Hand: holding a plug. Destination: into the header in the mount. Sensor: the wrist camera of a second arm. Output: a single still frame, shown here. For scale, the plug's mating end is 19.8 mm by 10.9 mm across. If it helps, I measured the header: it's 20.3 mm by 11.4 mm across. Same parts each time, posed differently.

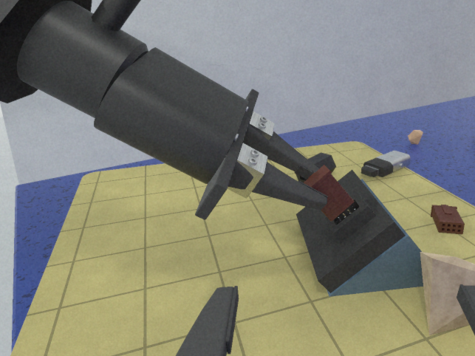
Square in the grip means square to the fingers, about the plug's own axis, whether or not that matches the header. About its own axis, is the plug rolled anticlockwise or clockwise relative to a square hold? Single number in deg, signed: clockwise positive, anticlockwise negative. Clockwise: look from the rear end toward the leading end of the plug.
-23

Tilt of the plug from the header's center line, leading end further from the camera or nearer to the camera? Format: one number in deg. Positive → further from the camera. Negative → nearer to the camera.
0

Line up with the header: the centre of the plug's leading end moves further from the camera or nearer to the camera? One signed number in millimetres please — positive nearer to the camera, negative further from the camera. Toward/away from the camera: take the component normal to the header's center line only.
-9

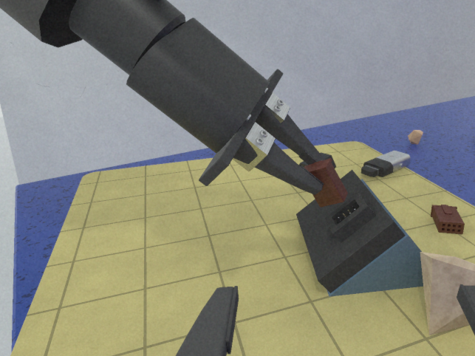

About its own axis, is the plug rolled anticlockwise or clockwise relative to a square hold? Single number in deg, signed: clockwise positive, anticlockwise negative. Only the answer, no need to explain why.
+4

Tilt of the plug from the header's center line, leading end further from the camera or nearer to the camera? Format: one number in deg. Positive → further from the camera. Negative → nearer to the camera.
-4

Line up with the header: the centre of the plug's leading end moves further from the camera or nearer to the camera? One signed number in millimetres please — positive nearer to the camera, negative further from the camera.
+7
